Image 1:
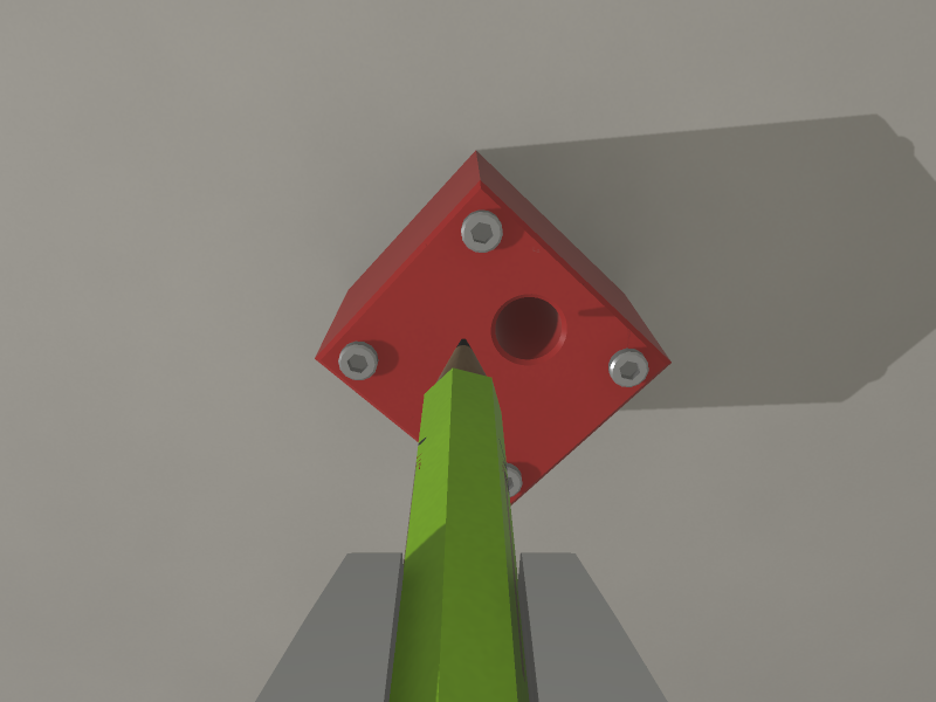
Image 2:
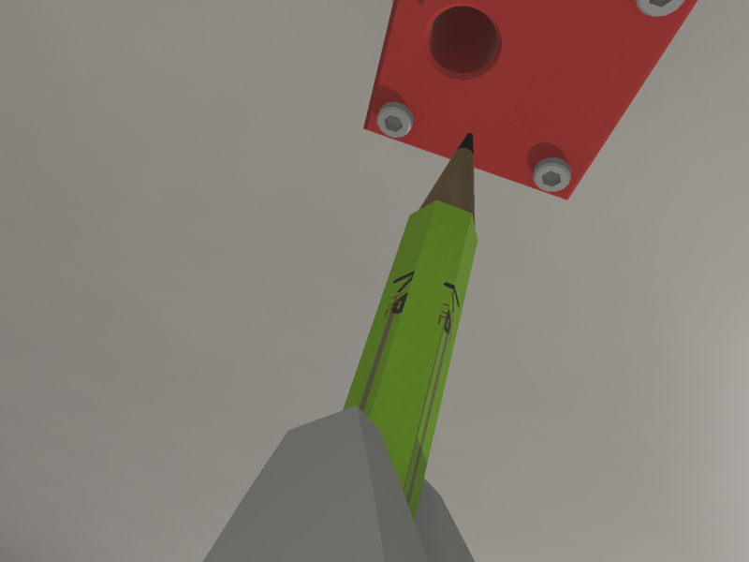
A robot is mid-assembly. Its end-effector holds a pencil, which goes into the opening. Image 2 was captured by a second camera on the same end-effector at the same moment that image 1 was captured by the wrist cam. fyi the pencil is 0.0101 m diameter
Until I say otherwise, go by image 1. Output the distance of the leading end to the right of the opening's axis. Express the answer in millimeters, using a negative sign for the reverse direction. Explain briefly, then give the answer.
Leading end at (463, 341), opening at (528, 330)
Gap along the axis ≈ 9.5 mm
Pushed straight in, it lands at (463, 321)
Its miss has a component of 63.7 px to the left
Scale that way ≈ 6.01 px/mm
Offset = 63.7 / 6.01 = 10.6 mm
=> -10.6
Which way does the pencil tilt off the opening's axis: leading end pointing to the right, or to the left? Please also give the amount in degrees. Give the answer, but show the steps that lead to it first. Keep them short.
Leading end at (463, 341)
50 mm back along its center line: (461, 536)
If it were straight, that would be at (464, 536)
The difference has a component of 2.6 px to the left
At about 10.9 px/mm, that's 2.6 / 10.9 = 0.2 mm
Its tail end leans asin(0.2 / 50) = 0° that way
=> 0°
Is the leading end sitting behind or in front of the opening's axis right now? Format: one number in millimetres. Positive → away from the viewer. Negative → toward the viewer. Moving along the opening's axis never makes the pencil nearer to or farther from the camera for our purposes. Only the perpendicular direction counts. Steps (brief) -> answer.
Image 1: leading end at (463, 341), opening at (528, 330)
Image 2: leading end at (469, 135), opening at (461, 43)
Let g be the gap along the axis, d the offset away from image 1's camera, and s the offset to the right in image 1
s ≈ -10.6 mm
In image 1 it looks -0.7 mm out along the axis: 0.35 g + 0.93 d + 0.11 s = -0.7
In image 2 it looks 12.4 mm out along the axis: 0.47 g - 0.69 d - 0.55 s = 12.4
Solving: g = 9.5 mm, d = -3.1 mm
=> -3.1
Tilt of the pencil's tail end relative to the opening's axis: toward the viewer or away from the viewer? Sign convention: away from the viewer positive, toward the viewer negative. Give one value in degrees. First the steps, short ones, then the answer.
Leading end at (463, 341)
50 mm back along its center line: (461, 536)
If it were straight, that would be at (464, 536)
The difference has a component of 0.8 px toward the viewer
At about 9.18 px/mm, that's 0.8 / 9.18 = 0.1 mm
Its tail end leans asin(0.1 / 50) = 0° that way
=> 0
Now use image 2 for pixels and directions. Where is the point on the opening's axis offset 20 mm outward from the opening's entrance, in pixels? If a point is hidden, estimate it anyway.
(436, 112)
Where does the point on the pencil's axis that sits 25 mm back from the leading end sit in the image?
(439, 243)
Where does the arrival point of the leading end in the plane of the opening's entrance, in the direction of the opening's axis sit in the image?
(479, 103)
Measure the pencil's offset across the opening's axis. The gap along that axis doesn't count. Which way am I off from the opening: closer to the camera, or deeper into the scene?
Deeper into the scene.
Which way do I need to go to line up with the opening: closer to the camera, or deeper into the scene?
Closer to the camera.
